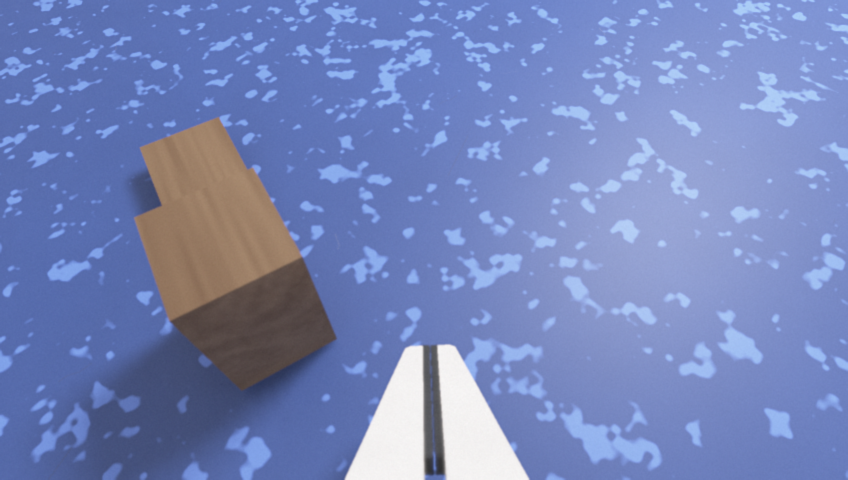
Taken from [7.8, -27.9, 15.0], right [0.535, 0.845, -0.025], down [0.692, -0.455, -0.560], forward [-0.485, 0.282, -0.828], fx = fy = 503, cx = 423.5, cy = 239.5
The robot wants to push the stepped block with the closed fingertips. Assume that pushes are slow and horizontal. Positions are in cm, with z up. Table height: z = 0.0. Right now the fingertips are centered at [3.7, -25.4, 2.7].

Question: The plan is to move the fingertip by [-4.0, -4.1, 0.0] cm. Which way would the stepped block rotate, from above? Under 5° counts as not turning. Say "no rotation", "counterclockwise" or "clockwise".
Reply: clockwise

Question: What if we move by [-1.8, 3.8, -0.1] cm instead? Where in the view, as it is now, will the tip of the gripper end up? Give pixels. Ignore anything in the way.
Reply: [506, 238]
